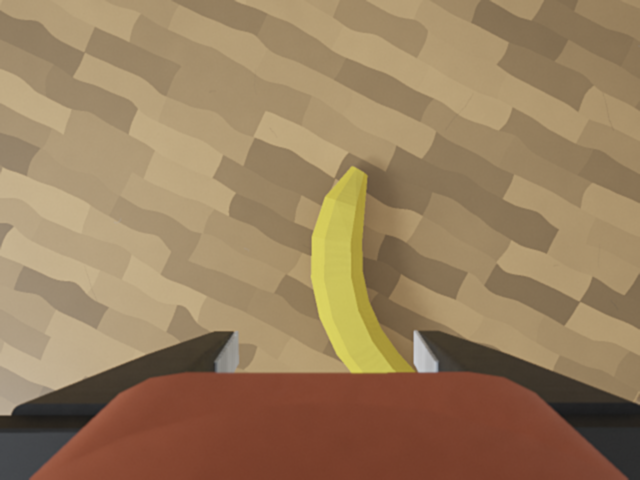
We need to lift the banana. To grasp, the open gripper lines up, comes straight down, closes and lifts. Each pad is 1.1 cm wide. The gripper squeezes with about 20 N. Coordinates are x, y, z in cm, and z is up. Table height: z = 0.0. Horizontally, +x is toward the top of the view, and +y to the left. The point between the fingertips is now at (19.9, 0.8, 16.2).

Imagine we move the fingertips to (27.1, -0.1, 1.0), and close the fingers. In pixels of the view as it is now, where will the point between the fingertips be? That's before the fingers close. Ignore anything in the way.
(340, 157)

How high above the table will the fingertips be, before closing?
1.0 cm

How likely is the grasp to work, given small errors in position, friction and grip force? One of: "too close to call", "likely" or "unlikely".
unlikely
